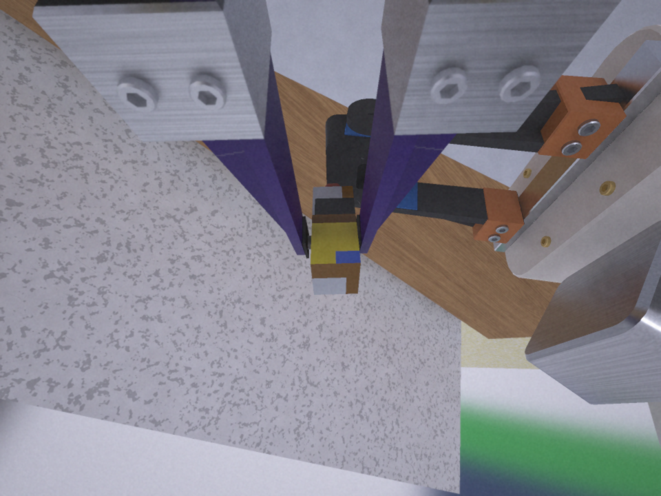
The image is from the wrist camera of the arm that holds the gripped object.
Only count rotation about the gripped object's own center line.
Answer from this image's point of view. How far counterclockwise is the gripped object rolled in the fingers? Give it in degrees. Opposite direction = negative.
0
